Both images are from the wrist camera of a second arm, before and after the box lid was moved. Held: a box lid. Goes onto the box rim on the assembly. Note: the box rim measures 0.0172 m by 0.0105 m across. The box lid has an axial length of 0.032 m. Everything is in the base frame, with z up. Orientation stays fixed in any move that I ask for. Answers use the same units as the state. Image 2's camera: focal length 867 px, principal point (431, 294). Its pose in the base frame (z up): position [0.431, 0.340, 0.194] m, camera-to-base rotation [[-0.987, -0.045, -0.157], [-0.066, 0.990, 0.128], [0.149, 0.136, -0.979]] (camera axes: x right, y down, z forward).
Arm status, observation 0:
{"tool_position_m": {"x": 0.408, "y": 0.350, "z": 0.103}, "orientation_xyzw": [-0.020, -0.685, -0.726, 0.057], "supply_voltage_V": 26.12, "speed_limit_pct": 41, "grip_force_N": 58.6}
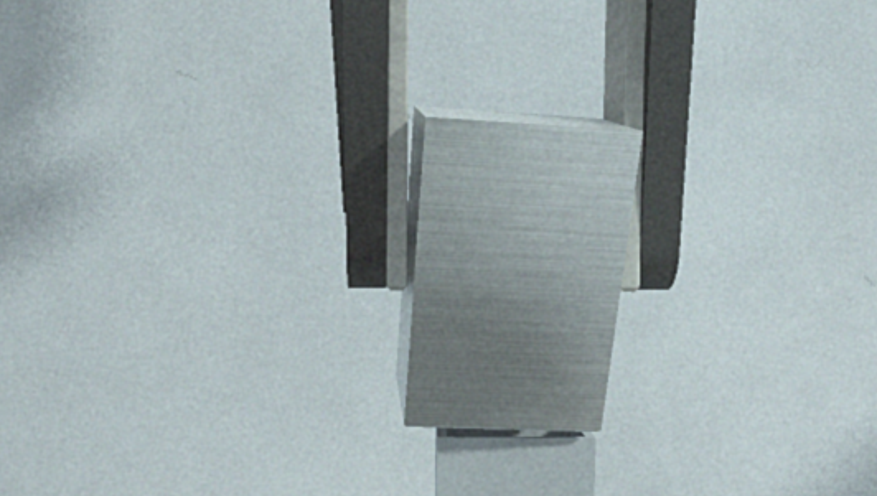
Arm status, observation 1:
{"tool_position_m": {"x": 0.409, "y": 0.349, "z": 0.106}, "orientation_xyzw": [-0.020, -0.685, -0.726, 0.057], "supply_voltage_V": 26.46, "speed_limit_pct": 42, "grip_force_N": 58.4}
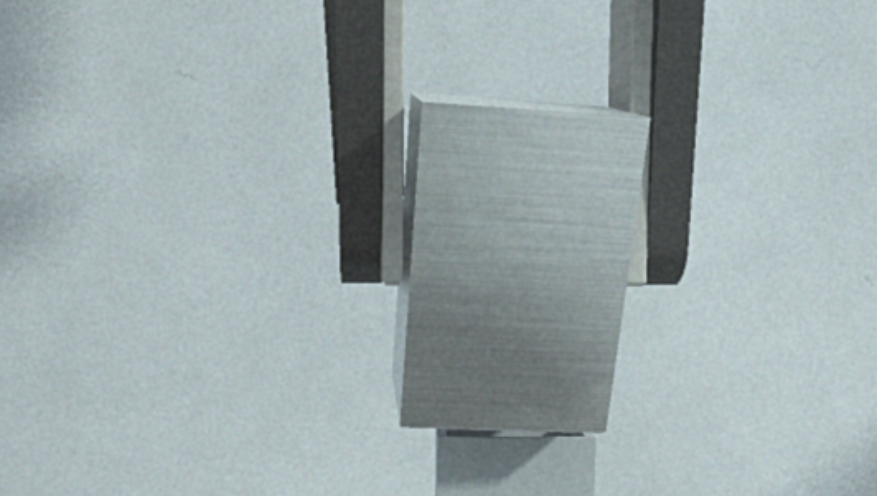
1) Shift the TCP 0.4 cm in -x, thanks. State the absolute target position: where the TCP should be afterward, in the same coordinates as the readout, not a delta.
{"x": 0.405, "y": 0.349, "z": 0.106}
